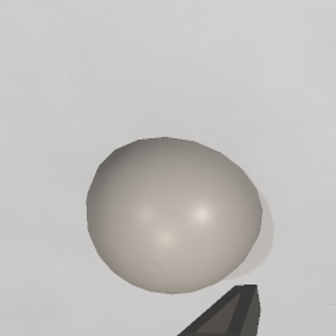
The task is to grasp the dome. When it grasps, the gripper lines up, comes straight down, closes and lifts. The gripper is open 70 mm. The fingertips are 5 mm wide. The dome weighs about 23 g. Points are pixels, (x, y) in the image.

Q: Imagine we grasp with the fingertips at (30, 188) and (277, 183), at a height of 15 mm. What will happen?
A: It slips out as the fingers close.
